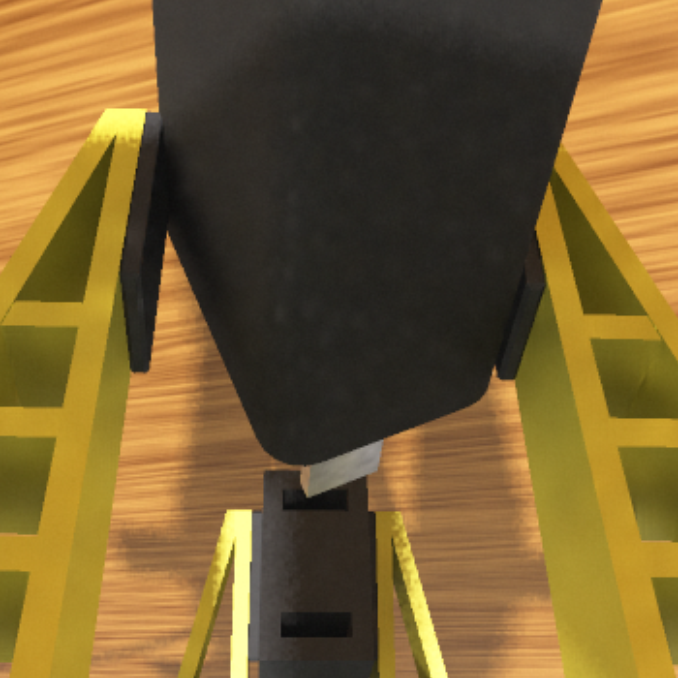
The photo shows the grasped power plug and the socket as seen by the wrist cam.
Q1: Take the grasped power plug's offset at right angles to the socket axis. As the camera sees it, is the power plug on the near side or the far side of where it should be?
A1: the far side

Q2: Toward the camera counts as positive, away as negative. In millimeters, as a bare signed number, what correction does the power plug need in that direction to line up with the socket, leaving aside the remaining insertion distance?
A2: 2.4

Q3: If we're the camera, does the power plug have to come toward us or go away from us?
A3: toward us

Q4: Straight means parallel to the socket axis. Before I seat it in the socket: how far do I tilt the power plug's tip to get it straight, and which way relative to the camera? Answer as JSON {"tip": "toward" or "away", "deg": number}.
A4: {"tip": "away", "deg": 6}

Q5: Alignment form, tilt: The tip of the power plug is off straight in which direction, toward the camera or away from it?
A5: The tip is off straight by 6° toward the camera.

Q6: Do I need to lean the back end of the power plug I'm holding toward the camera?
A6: Yes.

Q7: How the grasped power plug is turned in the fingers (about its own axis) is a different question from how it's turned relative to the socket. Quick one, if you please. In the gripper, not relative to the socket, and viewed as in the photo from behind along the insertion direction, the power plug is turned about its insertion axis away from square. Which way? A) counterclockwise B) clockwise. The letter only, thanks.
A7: A

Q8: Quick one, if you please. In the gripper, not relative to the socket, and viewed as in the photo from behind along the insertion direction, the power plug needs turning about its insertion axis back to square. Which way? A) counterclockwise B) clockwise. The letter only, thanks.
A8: B

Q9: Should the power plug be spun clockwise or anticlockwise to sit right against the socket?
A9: clockwise

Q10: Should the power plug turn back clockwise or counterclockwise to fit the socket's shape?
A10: clockwise

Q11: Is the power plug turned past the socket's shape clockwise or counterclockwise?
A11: counterclockwise

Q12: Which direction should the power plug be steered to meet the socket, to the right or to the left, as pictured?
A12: It should be steered to the right.
